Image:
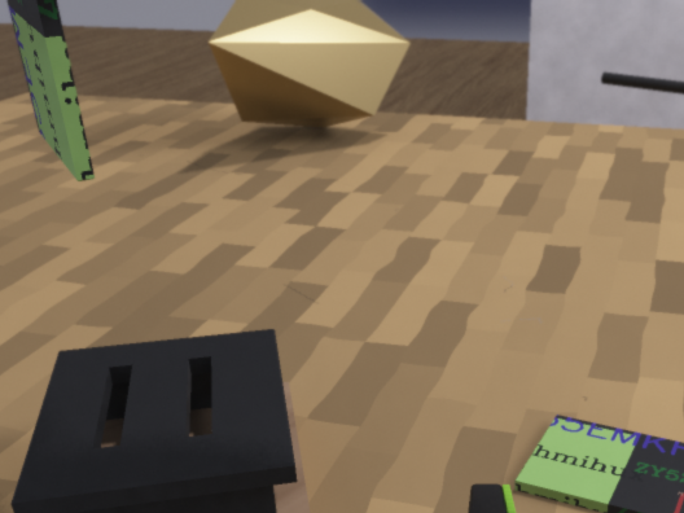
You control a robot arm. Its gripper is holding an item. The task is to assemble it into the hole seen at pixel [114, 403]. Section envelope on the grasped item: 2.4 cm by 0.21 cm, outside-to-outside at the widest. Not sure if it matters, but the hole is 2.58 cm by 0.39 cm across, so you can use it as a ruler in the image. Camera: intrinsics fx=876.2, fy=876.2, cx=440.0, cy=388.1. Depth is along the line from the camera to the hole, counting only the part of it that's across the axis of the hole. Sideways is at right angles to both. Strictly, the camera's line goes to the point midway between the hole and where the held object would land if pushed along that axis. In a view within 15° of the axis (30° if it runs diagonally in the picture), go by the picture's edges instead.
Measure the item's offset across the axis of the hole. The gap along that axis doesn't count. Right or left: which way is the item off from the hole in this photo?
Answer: It's off to the right.

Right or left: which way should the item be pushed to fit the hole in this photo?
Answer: It should be pushed to the left.

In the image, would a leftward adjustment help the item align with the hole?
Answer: Yes

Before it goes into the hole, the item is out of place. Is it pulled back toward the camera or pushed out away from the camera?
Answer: Pulled back

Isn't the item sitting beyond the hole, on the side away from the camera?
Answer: No

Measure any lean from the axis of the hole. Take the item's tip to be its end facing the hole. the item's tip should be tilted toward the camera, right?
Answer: yes

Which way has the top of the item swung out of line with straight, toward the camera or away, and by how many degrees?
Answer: Toward the camera, 2°

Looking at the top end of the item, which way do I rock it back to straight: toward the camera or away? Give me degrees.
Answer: Away from the camera, 2°
